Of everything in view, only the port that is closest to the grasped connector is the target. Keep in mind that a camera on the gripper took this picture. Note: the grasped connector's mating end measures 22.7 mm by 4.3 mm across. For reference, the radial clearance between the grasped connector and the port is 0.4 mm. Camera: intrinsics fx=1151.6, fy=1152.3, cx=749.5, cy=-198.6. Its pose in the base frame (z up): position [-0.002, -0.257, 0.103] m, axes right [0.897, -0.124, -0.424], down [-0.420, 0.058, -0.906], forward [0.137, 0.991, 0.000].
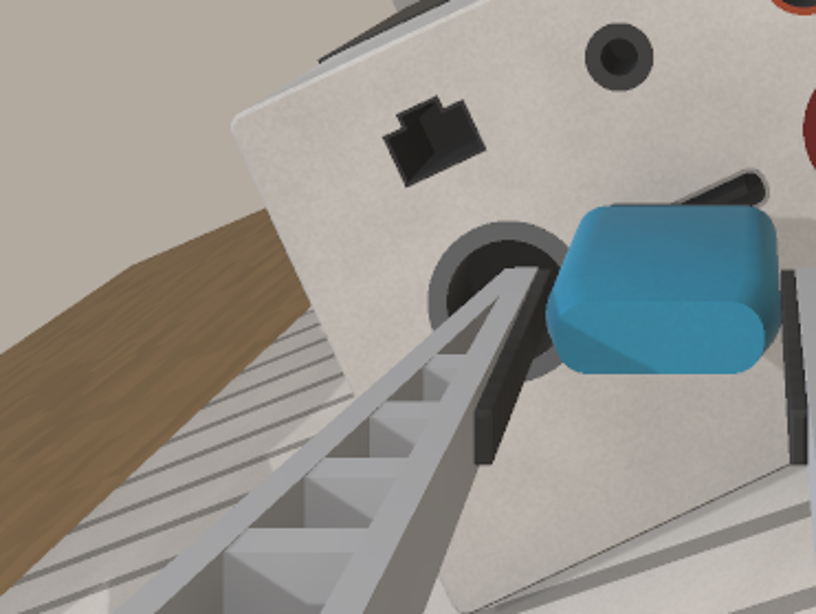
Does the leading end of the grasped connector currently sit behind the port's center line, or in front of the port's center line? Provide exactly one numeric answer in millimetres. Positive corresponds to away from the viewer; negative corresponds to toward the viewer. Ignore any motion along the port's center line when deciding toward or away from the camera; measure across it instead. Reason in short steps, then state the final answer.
Tip at (680, 217), port at (693, 215)
Gap along the axis ≈ 0.1 mm
Pushed straight in, it lands at (680, 216)
Its miss has a component of 3.1 px away from the viewer
Scale that way ≈ 6.55 px/mm
Offset = 3.1 / 6.55 = 0.5 mm
Answer: 0.5

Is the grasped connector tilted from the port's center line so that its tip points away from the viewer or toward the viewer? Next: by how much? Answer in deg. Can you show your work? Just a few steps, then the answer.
Tip at (680, 217)
30 mm back along its center line: (665, 302)
If it were straight, that would be at (665, 302)
The difference has a component of 0.0 px toward the viewer
At about 7.9 px/mm, that's 0.0 / 7.9 = 0.0 mm
Its rear end leans asin(0.0 / 30) = 0° that way
Answer: 0 degrees

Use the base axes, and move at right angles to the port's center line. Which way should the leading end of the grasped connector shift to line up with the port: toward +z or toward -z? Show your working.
Move to the right ≈ 2.0 mm, along [0.82, -0.11, -0.56]
Move away from the viewer ≈ -0.5 mm, along [-0.55, 0.08, -0.83]
z: 2.0 × -0.56 + -0.5 × -0.83 = -0.7 mm
Answer: -z

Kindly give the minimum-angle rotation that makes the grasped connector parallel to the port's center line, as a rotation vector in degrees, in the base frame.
[0, 0, 0]

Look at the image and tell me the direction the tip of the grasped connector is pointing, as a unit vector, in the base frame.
[0.14, 0.99, 0.00]

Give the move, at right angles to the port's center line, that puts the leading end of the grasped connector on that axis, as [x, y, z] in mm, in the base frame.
[1.9, -0.3, -0.7]

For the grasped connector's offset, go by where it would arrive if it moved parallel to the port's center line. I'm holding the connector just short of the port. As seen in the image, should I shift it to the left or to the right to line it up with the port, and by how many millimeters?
To the right, 2.0 mm

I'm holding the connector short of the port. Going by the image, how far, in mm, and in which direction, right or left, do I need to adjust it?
2.0 mm, right

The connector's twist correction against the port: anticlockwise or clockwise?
The twist correction is anticlockwise.

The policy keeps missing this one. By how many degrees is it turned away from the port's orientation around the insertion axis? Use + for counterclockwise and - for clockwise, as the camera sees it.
-25°
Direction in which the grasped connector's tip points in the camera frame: [0.00, 0.00, 1.00]
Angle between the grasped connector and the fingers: 0 degrees
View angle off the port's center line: 20 degrees
